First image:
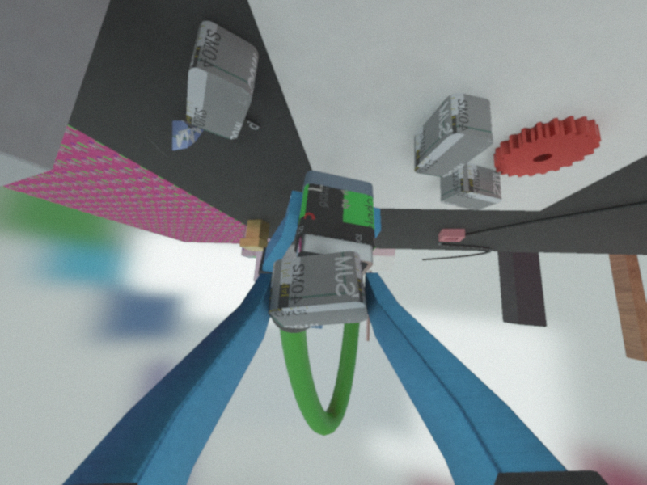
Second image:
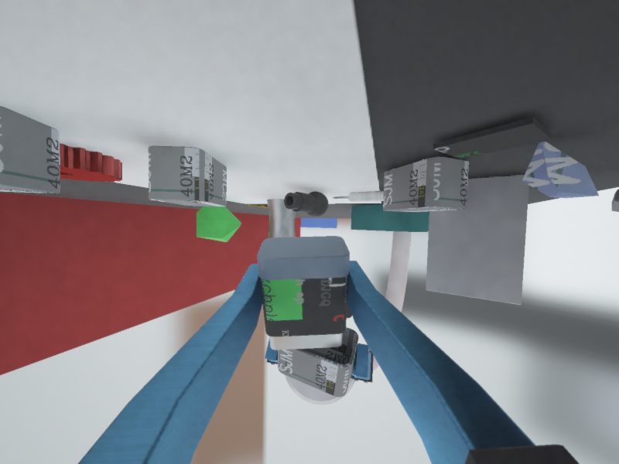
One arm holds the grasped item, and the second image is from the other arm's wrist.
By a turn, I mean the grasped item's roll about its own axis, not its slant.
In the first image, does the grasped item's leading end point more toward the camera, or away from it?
away
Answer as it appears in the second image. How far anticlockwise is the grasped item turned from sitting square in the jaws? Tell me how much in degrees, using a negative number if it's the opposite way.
-12
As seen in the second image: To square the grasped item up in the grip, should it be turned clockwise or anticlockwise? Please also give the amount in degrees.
12 degrees anticlockwise
